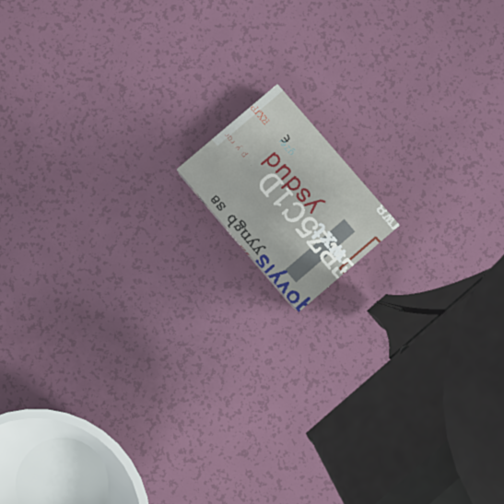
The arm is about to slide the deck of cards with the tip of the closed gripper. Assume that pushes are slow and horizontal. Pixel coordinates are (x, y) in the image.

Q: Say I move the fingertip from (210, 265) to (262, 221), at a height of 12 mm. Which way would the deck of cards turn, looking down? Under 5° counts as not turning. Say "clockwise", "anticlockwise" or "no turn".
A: no turn
